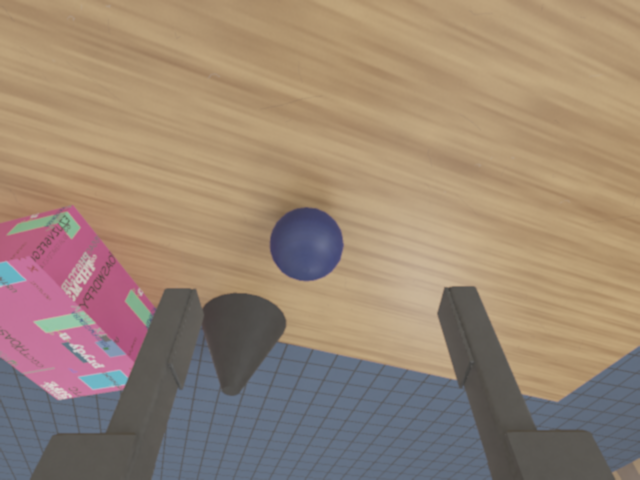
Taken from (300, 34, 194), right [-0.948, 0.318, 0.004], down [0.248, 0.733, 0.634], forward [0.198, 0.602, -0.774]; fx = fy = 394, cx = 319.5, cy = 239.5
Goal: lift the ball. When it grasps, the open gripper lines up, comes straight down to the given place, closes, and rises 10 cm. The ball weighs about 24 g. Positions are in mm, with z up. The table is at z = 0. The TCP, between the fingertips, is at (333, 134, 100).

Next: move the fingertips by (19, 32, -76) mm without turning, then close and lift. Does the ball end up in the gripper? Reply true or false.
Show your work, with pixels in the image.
Open fingertips: (230, 243) and (381, 242)
Their height above the table: 24 mm
Way in: clear.
The fingers overlap it by 18 mm from their tips.
Width at the pads: 41 mm
Once gripped, the pads press on it about 10° from head-on.
Weight: about 24 g
Center of mass: (306, 244), 4 mm horizontally from the middle of where it's gripped
The pads can hold that.
Answer: true

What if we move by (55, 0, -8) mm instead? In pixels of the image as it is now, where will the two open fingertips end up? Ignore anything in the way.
(82, 316) and (295, 314)

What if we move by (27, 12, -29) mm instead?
(176, 284) and (367, 282)

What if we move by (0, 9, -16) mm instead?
(220, 285) and (433, 284)
